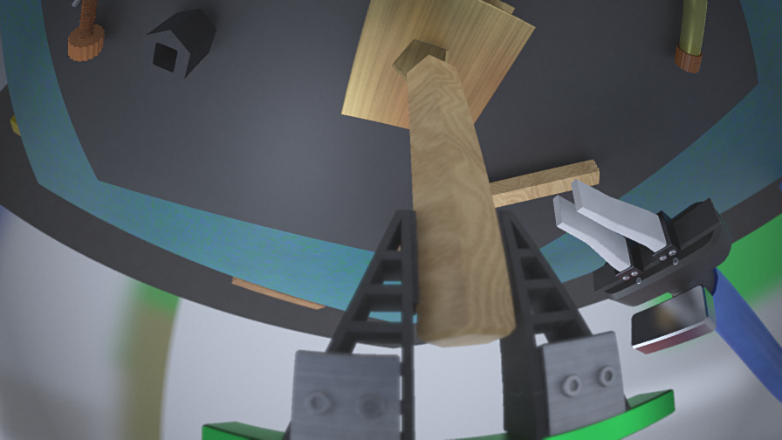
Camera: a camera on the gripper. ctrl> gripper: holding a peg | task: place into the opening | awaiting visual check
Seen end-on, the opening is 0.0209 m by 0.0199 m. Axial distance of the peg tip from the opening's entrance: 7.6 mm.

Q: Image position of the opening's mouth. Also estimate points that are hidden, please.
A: (422, 65)
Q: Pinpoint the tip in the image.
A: (431, 75)
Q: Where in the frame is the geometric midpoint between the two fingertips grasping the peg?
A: (452, 223)
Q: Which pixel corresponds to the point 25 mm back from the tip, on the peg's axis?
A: (438, 113)
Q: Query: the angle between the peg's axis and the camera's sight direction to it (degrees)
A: 30 degrees
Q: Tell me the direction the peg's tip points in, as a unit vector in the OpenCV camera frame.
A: [0.00, -0.84, 0.54]
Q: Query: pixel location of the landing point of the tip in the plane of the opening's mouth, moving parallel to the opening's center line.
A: (430, 66)
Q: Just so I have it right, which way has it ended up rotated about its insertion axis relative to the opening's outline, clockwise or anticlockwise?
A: Clockwise
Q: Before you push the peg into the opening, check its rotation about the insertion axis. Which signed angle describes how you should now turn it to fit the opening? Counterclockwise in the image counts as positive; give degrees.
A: +8°
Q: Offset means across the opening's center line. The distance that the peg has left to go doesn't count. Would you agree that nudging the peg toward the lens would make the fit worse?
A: No
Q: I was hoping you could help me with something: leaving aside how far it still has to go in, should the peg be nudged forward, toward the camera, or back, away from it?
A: forward
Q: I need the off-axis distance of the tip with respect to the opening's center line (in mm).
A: 2.9 mm
